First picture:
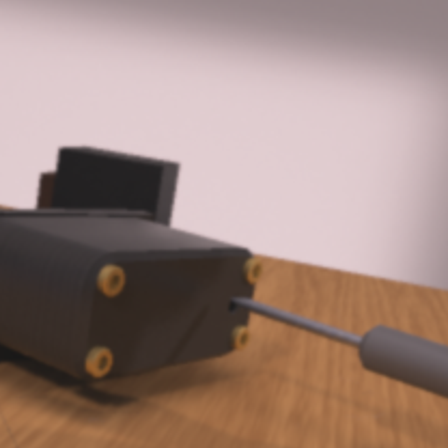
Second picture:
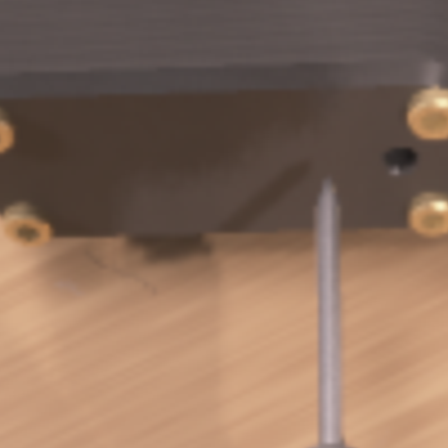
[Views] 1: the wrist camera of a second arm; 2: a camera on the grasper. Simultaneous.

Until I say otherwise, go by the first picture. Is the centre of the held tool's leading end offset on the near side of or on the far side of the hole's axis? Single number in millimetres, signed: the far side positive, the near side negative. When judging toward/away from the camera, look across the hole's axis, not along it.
-9.1
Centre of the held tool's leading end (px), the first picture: (231, 299)
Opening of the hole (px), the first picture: (234, 304)
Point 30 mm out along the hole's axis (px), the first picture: (339, 338)
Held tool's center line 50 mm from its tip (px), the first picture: (425, 364)
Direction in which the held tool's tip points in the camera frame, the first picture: [-0.77, -0.29, 0.56]
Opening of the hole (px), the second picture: (400, 161)
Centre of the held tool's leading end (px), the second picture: (327, 178)
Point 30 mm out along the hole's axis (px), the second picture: (403, 382)
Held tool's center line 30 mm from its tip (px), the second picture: (330, 407)
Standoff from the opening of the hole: 4.5 mm
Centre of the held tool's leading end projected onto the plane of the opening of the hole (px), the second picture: (327, 146)
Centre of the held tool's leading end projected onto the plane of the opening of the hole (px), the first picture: (216, 294)
